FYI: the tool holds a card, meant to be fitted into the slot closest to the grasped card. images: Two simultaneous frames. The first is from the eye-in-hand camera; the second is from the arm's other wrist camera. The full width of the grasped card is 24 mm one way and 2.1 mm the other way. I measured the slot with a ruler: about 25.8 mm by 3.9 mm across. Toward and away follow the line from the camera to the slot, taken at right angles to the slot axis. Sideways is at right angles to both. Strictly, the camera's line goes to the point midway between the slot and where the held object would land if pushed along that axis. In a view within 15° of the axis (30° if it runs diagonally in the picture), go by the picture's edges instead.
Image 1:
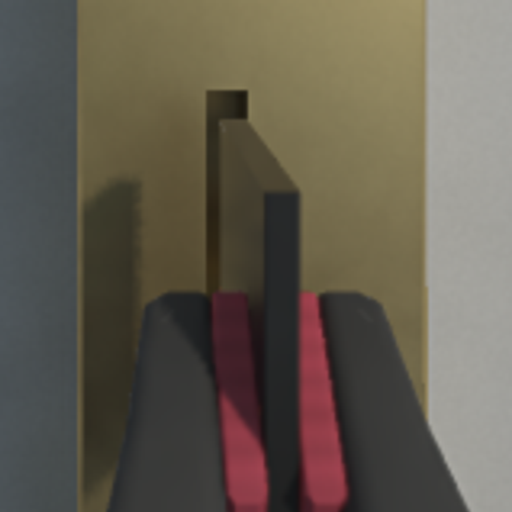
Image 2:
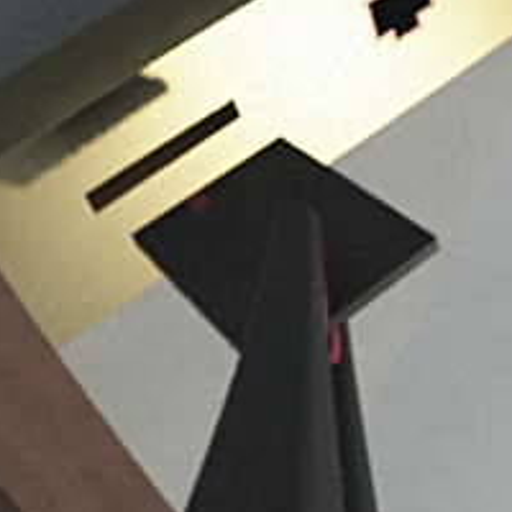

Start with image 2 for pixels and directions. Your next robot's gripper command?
It's lined up and straight, so guide it straight in.
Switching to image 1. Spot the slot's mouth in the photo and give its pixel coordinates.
[227, 231]
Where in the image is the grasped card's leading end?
[233, 266]
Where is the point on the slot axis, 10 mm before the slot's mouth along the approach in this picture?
[237, 256]
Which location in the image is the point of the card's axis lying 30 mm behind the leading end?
[278, 390]
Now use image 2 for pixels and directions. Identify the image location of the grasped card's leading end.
[208, 188]
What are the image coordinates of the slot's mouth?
[165, 154]
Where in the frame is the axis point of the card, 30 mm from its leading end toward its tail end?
[343, 299]
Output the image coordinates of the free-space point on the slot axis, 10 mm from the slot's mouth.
[198, 181]
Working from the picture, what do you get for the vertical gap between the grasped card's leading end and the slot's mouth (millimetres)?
13.4 mm
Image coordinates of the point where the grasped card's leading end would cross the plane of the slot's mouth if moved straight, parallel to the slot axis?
[163, 151]
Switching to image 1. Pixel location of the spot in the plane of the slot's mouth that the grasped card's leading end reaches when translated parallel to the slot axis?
[220, 231]
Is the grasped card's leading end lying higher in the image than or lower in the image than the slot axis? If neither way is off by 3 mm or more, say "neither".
neither
